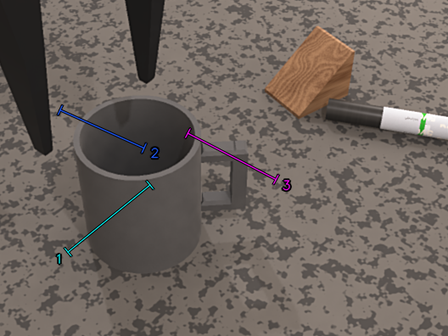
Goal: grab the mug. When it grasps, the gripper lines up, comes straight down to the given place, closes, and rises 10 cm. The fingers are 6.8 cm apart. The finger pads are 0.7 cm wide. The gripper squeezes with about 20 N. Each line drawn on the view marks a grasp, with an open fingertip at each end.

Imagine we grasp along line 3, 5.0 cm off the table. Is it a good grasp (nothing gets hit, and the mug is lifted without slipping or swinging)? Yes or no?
No
